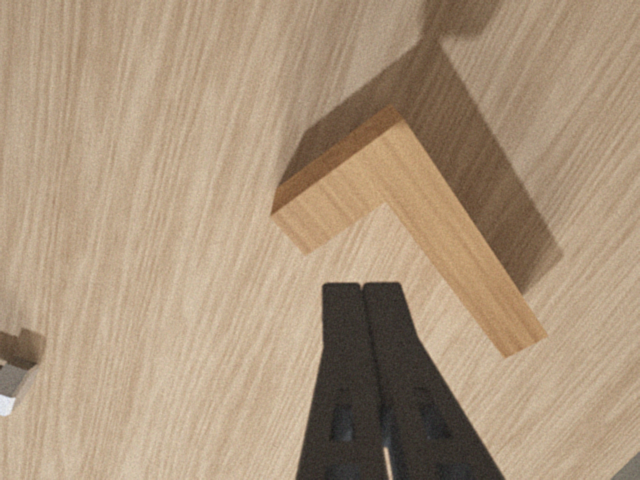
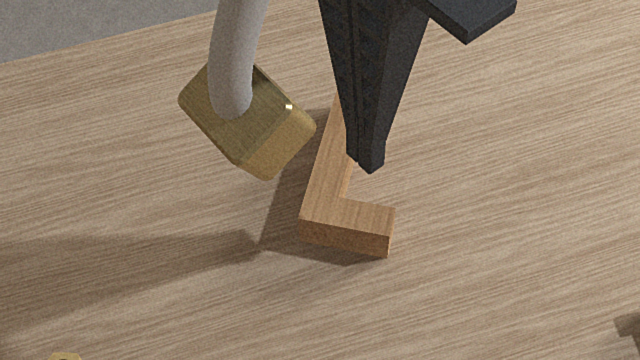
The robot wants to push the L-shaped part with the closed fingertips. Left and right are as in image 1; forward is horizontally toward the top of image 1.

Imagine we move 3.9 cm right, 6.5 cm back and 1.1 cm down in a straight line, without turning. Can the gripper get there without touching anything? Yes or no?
Yes
